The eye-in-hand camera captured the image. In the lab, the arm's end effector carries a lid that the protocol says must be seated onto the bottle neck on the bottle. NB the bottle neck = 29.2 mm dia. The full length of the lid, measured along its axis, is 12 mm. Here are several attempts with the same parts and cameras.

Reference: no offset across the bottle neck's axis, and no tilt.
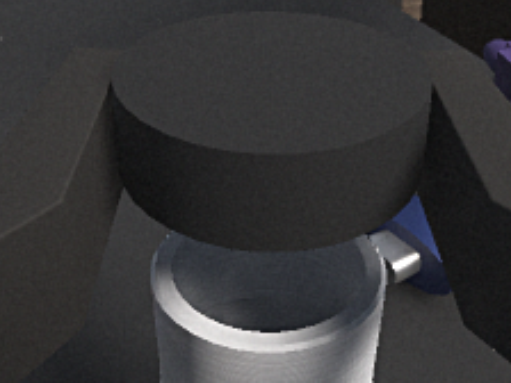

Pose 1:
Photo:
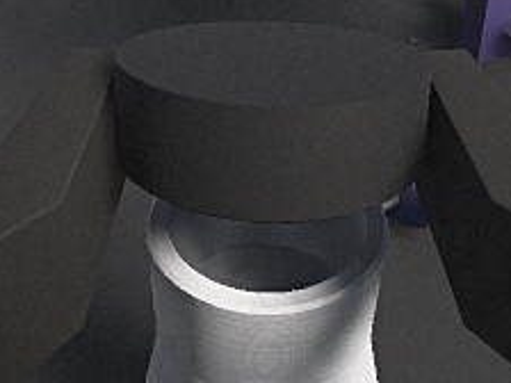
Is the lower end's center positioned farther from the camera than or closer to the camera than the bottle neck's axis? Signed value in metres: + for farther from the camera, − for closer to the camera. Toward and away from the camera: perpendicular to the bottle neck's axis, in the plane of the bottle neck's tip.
0.000

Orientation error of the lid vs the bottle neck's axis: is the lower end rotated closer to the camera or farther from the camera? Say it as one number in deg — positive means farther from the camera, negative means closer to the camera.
-16

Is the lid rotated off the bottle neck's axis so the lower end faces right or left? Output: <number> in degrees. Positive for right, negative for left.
0

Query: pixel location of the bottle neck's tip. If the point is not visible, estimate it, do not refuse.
[267, 219]

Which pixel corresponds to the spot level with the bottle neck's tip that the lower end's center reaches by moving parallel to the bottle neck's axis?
[267, 218]

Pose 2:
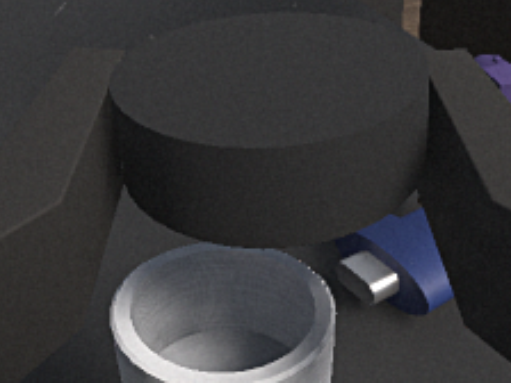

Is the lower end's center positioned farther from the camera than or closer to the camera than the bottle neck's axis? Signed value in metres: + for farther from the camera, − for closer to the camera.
0.000

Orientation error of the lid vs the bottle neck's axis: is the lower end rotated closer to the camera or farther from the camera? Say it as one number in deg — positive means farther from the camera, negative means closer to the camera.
-1

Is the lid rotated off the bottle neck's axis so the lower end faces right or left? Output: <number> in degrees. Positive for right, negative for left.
3

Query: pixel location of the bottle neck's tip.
[222, 306]

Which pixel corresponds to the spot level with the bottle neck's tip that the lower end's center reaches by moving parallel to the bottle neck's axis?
[273, 307]

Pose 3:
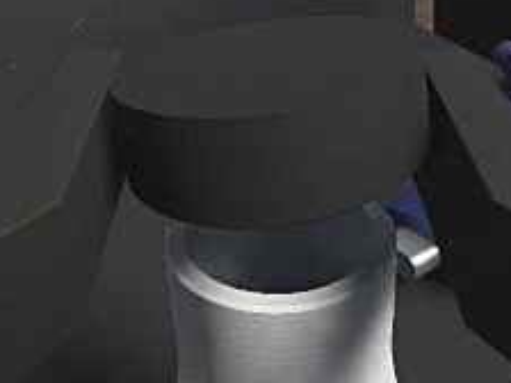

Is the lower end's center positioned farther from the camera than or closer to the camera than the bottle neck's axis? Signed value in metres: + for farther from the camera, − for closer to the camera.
-0.004

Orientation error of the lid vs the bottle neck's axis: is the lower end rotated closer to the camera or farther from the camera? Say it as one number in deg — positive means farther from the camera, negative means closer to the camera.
-5

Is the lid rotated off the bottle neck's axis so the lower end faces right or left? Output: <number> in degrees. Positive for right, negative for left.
6

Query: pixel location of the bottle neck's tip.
[280, 233]

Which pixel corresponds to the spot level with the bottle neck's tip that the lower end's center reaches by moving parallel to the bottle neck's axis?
[282, 251]

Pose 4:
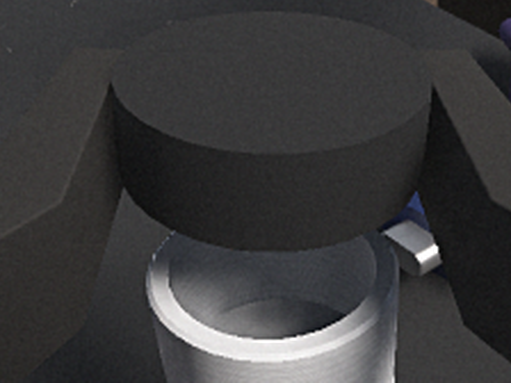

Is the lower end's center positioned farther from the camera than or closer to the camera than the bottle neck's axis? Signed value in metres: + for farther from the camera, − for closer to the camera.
0.005

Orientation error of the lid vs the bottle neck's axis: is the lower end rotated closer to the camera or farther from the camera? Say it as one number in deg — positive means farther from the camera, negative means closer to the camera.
0

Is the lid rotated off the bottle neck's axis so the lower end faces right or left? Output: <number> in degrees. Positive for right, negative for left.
-4

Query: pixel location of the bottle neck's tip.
[271, 266]

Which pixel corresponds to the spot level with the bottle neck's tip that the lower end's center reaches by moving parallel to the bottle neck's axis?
[276, 240]

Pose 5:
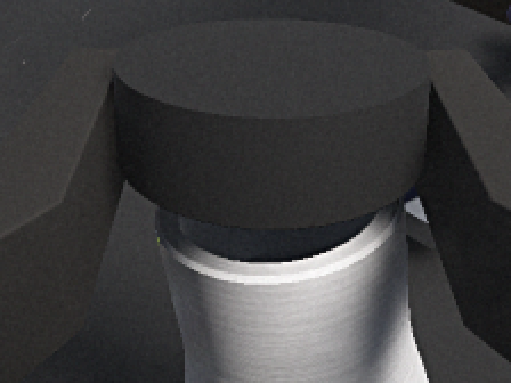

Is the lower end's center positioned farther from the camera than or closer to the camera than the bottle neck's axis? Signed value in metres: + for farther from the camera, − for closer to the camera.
0.000

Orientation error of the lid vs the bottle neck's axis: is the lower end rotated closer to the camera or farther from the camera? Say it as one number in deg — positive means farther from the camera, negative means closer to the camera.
-5

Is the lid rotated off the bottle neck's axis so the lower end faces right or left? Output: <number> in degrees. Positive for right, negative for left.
-7

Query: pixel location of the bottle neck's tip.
[278, 199]

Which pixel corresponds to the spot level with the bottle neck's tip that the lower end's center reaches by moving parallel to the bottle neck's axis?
[276, 200]

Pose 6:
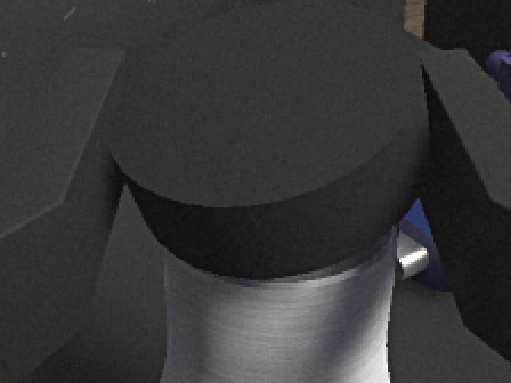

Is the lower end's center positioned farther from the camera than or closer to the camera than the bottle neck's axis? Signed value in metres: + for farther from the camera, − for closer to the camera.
-0.002

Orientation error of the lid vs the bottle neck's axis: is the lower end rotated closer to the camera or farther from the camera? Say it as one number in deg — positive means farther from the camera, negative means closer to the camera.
15

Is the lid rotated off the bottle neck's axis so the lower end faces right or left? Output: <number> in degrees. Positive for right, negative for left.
13

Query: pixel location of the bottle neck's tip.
[280, 212]

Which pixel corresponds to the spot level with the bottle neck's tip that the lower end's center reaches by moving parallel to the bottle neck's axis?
[281, 223]

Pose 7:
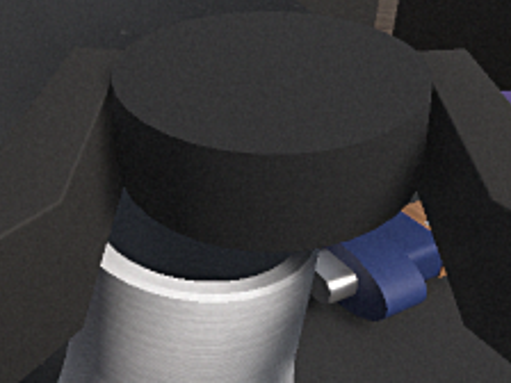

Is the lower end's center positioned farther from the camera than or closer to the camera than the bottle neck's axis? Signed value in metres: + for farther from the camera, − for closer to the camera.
0.001

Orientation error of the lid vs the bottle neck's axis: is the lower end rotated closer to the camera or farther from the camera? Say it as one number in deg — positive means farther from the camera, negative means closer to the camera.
4

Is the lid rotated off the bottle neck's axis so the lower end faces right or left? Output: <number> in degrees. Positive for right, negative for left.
7

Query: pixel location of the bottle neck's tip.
[197, 219]

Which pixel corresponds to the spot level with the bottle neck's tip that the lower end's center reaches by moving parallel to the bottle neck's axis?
[259, 225]
